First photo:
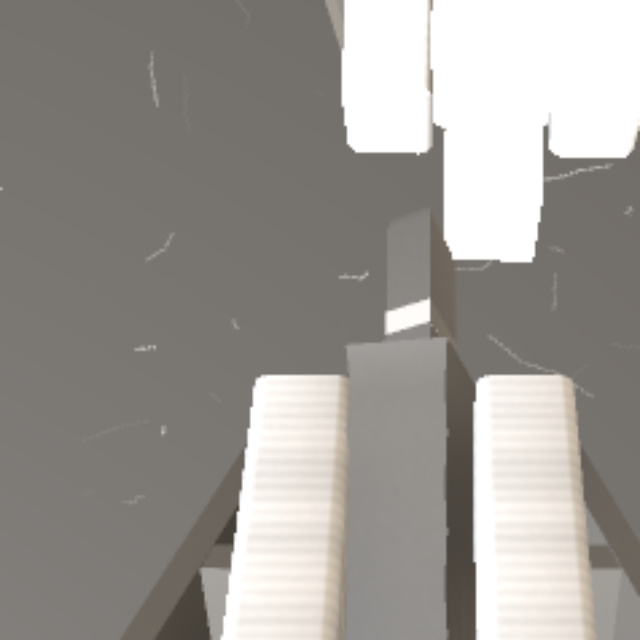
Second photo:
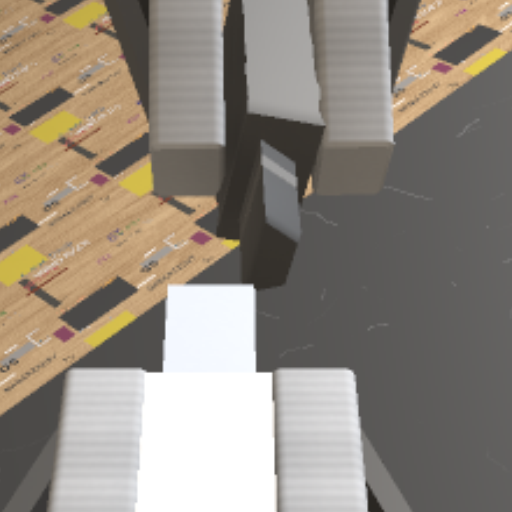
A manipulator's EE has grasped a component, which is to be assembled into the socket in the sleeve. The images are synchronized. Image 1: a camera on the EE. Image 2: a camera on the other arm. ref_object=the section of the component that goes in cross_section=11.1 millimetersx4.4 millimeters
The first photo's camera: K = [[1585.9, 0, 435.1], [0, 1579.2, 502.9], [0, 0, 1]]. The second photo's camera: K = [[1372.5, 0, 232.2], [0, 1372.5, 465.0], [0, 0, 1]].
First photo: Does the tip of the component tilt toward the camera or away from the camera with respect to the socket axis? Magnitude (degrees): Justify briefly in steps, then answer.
If it were straight, the component would be seen about 68° from end-on
It's seen about 65° from end-on
Its back end leans 68 - 65 = 3° toward the camera, so its tip points away from the camera
So: away, 3°
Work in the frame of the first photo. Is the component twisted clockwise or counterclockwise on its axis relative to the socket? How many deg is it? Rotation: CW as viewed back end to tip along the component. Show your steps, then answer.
Across its tip, its midline runs from (399, 233) to (440, 229)
Matched to the socket, that would run from (398, 231) to (441, 231)
So it's rolled about 12° counterclockwise
So: counterclockwise, 12°
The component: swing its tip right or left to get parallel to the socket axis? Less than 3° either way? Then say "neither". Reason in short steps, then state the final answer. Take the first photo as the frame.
Tip at (420, 231)
30 mm back along its center line: (418, 549)
If it were straight, that would be at (411, 553)
The difference has a component of 7.3 px right
At about 11.54 px/mm, that's 7.3 / 11.54 = 0.6 mm
Its back end leans asin(0.6 / 30) = 1° that way, so its tip points left
So: neither
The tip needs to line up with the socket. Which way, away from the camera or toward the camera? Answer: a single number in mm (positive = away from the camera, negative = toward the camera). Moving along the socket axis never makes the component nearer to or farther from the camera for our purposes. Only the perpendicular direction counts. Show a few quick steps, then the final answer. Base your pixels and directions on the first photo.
The first photo: tip at (420, 231), socket at (490, 229)
The second photo: tip at (273, 261), socket at (211, 345)
Let g be the gap along the axis, d the offset away from the first photo's camera, and s the offset to the right in the first photo
s ≈ -6.6 mm
In the first photo it looks 0.2 mm out along the axis: 0.92 g + 0.38 d + 0.01 s = 0.2
In the second photo it looks 9.0 mm out along the axis: 0.63 g - 0.77 d - 0.02 s = 9.0
Solving: g = 3.8 mm, d = -8.4 mm
So: 8.4
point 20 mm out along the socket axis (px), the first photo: (487, 428)
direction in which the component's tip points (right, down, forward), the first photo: [0.00, -0.96, 0.26]
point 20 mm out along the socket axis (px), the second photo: (213, 238)
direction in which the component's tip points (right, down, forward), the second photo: [0.02, 0.73, -0.68]
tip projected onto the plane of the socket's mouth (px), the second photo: (274, 283)
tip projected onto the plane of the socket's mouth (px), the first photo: (421, 192)
